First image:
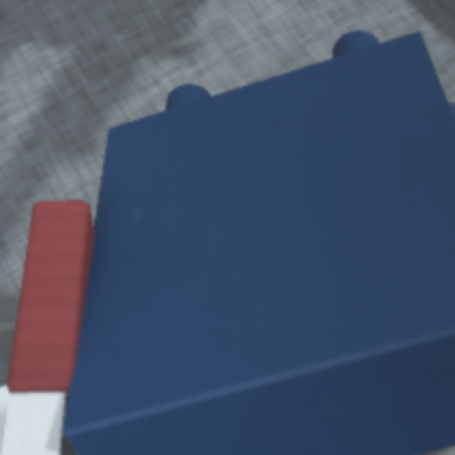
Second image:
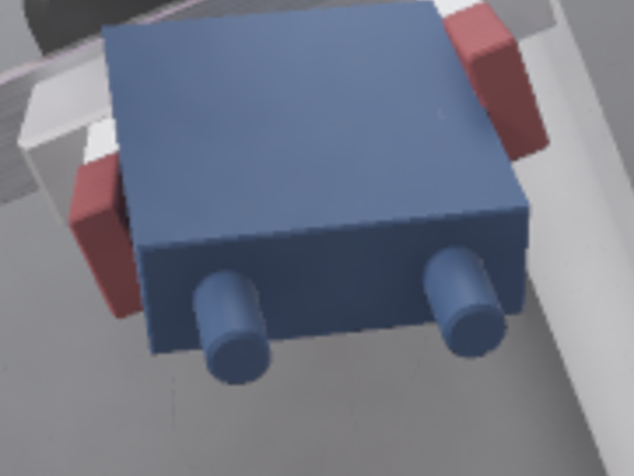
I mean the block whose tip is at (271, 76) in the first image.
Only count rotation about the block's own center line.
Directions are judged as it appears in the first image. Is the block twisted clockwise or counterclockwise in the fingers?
counterclockwise

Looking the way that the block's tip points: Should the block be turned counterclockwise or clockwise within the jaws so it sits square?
clockwise

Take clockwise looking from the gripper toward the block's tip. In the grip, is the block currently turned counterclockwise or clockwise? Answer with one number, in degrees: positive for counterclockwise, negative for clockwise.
18.4

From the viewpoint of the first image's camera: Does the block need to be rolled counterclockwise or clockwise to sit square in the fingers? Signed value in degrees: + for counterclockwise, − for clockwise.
-18.4
